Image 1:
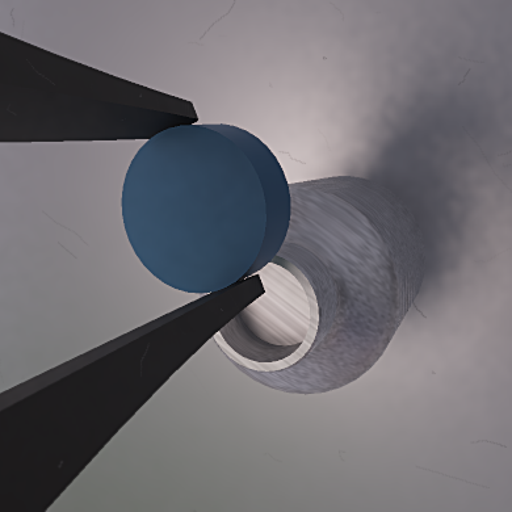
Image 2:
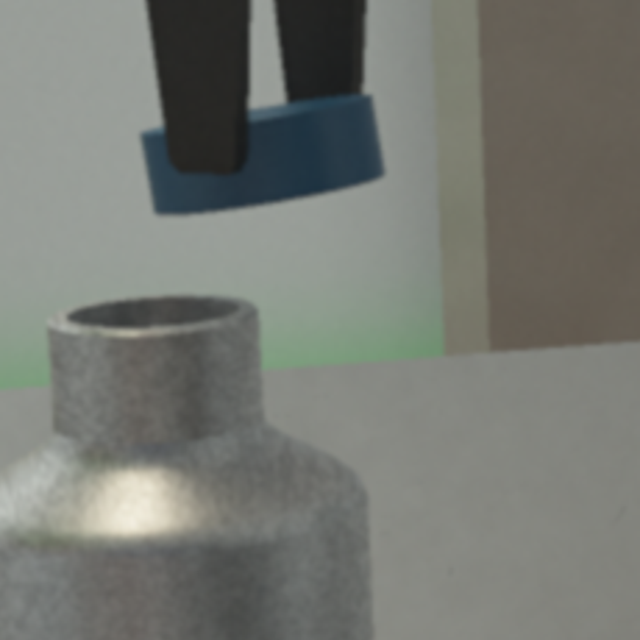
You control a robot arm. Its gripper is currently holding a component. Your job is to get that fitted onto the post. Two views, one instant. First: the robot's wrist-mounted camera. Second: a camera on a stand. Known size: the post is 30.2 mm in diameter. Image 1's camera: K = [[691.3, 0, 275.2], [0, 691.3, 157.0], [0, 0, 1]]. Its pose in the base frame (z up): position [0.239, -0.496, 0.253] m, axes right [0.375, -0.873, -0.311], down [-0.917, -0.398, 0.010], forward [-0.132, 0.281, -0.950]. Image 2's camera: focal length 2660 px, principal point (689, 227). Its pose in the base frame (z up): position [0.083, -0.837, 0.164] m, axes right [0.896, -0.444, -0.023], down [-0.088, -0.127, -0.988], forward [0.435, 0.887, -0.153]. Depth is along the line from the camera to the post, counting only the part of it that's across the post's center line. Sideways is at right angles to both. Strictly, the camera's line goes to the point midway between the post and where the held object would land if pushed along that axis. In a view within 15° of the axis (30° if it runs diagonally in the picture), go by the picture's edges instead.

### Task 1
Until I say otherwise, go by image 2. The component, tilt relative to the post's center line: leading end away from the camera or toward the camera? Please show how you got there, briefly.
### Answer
If it were straight, the component would be seen about 82° from end-on
It's seen about 85° from end-on
Its back end leans 85 - 82 = 3° away from the camera, so its leading end points toward the camera
=> toward
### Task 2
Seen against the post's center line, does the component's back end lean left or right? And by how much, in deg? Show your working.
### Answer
Leading end at (270, 194)
10 mm back along its center line: (259, 130)
If it were straight, that would be at (267, 129)
The difference has a component of 8.2 px left
At about 6.61 px/mm, that's 8.2 / 6.61 = 1.2 mm
Its back end leans asin(1.2 / 10) = 7° that way, so its leading end points right
=> left, 7 deg
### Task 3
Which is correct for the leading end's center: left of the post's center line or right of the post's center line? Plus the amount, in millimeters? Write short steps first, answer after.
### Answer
Leading end at (270, 194), post at (153, 312)
Gap along the axis ≈ 13.5 mm
Pushed straight on, it lands at (274, 280)
Its miss has a component of 122.6 px right
Scale that way ≈ 6.78 px/mm
Offset = 122.6 / 6.78 = 18.1 mm
=> right, 18.1 mm
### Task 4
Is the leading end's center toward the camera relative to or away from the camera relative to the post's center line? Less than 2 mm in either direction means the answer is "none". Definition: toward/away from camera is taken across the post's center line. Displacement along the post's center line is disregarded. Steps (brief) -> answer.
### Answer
Image 2: leading end at (270, 194), post at (153, 312)
Image 1: leading end at (219, 202), post at (261, 311)
Let g be the gap along the axis, d the offset away from image 2's camera, and s the offset to the right in image 2
s ≈ 18.1 mm
In image 2 it looks 17.0 mm out along the axis: 0.98 g + 0.18 d = 17.0
In image 1 it looks -25.5 mm across the axis (down is positive): -0.96 d - 0.27 s = -25.5
Solving: g = 13.4 mm, d = 21.5 mm
=> away
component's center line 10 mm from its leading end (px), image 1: (196, 208)
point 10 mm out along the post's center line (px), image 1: (246, 321)
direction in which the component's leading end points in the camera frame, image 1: [0.42, -0.07, 0.90]
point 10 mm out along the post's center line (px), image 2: (150, 244)
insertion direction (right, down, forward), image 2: [0.02, 0.99, 0.15]
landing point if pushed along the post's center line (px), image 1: (241, 198)
